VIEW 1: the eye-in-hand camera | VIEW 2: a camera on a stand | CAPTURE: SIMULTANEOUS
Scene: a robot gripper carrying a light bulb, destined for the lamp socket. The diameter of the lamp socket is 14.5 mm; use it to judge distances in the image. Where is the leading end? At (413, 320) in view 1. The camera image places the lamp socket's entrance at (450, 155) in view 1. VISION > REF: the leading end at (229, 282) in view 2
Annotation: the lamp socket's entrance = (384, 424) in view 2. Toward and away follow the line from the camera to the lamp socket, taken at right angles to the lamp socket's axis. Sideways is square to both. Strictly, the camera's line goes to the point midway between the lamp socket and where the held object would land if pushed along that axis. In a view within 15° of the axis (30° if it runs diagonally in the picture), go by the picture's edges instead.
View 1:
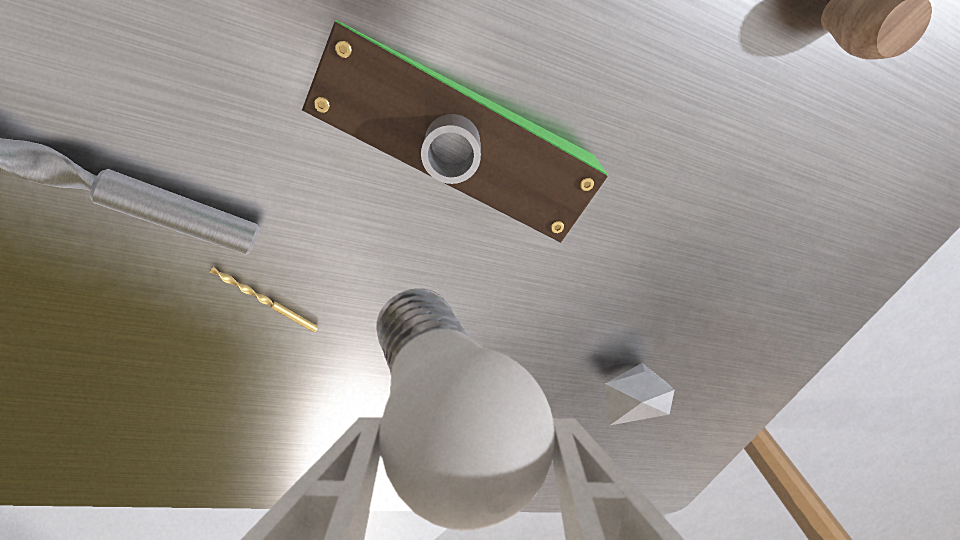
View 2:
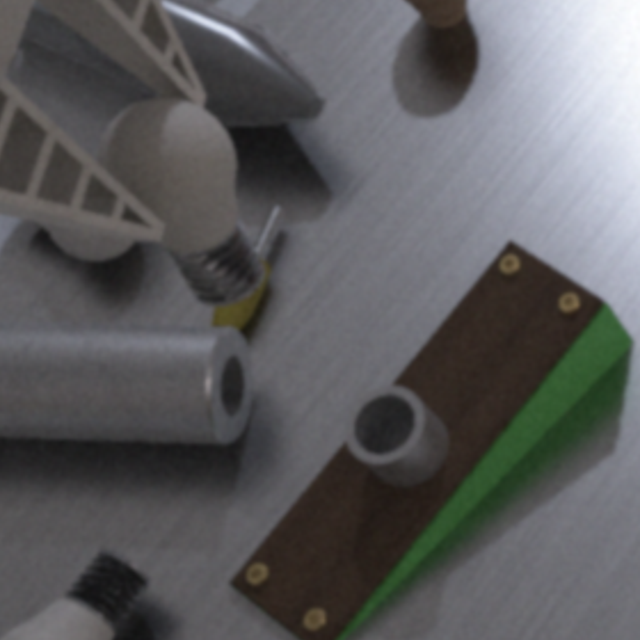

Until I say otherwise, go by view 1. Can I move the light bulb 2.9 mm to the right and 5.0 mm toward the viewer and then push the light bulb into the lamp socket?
Not yet. Swing the light bulb's rear end 19° to the left and 6° away from the viewer, pivoting on its leading end. Then make that move, and slide it straight in.
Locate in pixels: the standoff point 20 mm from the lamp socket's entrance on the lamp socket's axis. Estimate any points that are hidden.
(448, 177)
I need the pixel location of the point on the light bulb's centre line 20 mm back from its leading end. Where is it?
(447, 391)
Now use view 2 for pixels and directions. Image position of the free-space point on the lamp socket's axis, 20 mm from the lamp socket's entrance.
(348, 390)
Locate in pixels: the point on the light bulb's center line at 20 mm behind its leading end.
(187, 201)
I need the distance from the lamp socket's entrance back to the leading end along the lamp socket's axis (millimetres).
82.2
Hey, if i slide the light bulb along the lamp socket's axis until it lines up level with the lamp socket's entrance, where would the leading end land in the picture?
(399, 441)
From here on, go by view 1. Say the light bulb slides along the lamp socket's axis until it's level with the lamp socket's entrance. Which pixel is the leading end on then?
(439, 169)
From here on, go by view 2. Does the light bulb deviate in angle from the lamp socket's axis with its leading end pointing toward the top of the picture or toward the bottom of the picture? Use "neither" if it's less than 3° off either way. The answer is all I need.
down
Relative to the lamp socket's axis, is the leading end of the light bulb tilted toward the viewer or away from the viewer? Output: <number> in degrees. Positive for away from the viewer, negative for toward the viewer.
-14
